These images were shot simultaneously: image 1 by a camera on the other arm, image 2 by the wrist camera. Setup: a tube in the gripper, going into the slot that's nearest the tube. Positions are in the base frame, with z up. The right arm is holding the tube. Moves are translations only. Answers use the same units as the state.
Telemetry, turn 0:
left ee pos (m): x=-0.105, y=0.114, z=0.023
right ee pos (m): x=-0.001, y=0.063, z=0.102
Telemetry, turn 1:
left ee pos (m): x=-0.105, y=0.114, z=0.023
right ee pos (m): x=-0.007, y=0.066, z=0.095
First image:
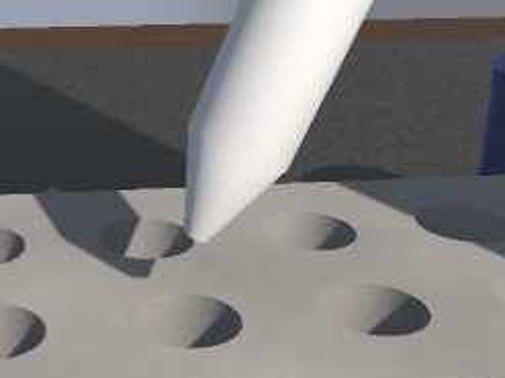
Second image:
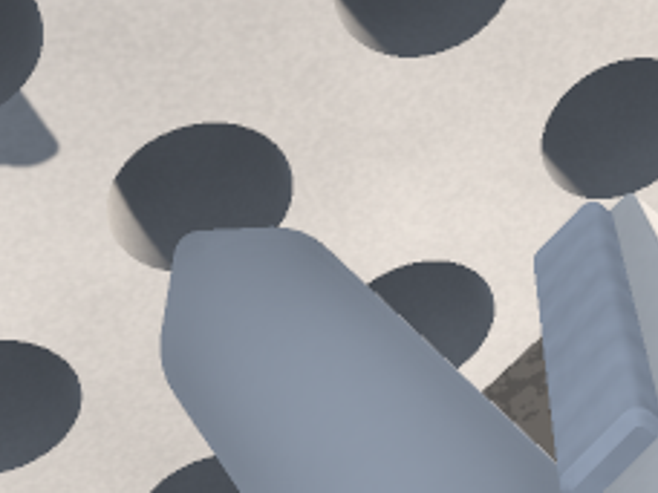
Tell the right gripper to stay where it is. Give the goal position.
x=-0.007, y=0.066, z=0.095
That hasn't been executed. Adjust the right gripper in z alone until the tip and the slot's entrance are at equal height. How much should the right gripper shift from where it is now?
x=0.000, y=0.000, z=-0.012
